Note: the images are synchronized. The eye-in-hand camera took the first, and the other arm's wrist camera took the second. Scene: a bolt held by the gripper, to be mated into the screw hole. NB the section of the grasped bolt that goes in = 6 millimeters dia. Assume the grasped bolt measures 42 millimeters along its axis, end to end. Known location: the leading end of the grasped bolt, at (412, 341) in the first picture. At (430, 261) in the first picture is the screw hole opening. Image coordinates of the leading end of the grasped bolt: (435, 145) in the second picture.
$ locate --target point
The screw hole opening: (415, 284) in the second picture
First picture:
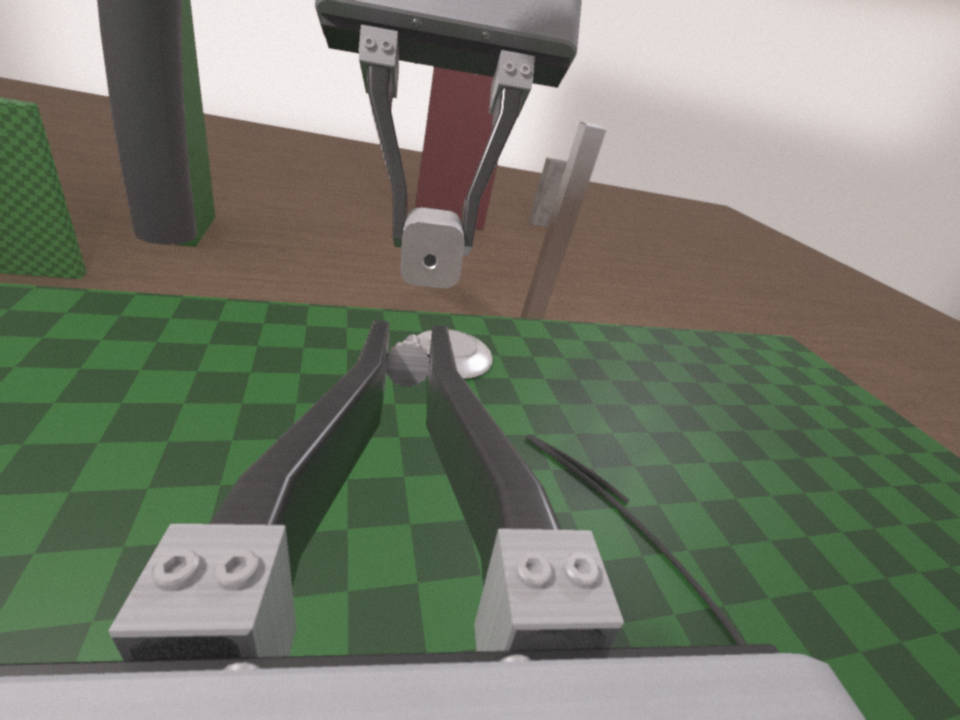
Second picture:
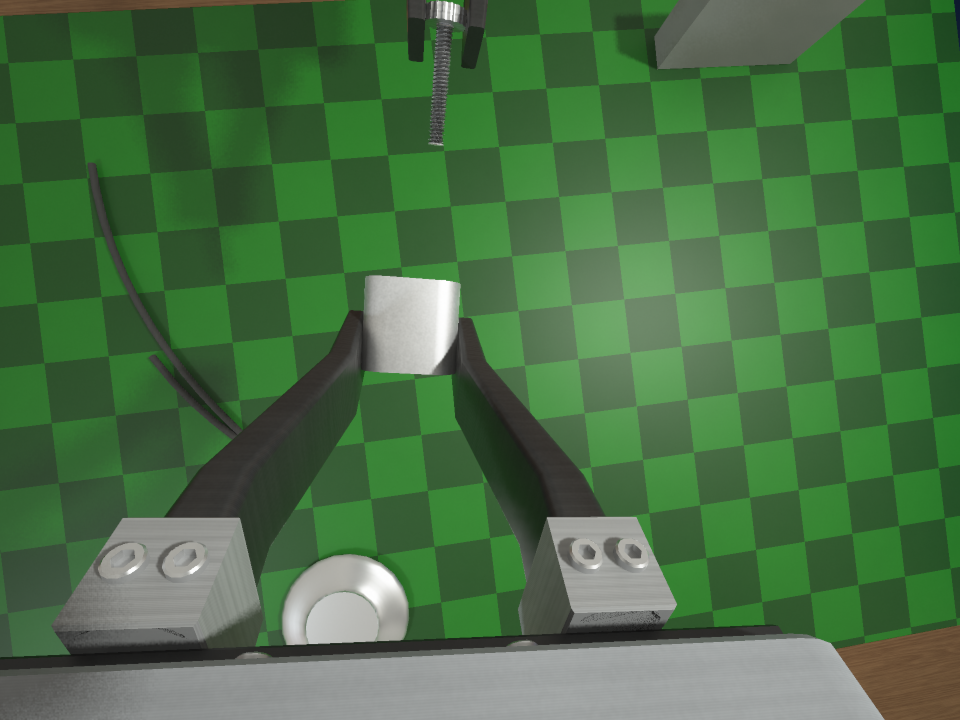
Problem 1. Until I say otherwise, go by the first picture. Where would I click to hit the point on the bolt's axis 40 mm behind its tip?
(407, 364)
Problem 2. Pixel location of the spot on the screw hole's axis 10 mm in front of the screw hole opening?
(429, 268)
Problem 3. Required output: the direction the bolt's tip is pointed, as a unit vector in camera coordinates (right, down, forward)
[-0.10, -0.21, 0.97]
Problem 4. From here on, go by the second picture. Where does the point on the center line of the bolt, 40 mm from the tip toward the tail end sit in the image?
(445, 14)
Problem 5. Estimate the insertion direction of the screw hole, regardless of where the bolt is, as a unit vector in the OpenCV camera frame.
[-0.06, 1.00, 0.05]
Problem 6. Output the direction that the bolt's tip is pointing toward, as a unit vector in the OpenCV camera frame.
[-0.12, 0.92, 0.37]
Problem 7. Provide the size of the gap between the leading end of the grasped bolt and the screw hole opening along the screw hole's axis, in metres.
0.0527 m
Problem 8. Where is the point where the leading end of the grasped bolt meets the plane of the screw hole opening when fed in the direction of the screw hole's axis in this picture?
(427, 289)
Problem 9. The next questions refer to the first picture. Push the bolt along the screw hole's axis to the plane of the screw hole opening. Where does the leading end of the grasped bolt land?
(417, 290)
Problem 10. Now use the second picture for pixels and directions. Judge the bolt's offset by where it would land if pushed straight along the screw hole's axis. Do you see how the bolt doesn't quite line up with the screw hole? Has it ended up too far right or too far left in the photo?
It's ended up too far right.
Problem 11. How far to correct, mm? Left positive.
4.4 mm
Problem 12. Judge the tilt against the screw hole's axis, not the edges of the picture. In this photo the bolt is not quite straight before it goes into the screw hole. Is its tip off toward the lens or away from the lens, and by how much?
Away from the lens, 19°
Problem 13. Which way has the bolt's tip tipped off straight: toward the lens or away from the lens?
Away from the lens, by 19°.
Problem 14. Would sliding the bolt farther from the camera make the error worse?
Yes
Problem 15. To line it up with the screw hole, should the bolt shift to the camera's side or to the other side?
the camera's side
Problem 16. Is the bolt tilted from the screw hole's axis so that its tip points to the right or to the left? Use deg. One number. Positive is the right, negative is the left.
-1
